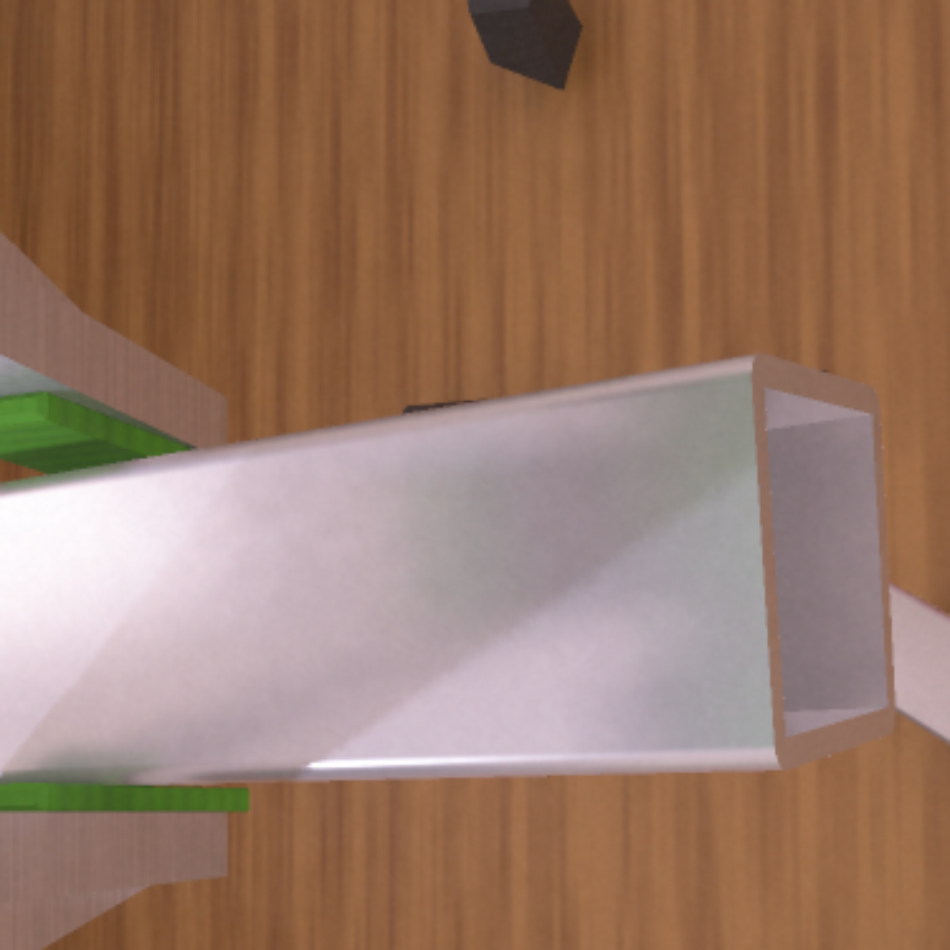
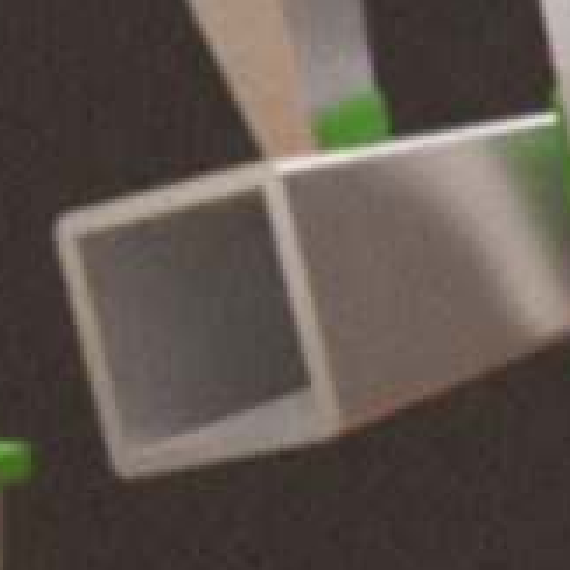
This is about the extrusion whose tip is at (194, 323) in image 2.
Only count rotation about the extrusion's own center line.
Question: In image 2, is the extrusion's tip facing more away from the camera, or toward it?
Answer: Toward

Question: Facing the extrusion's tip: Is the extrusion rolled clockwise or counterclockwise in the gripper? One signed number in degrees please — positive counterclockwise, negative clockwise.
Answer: 8
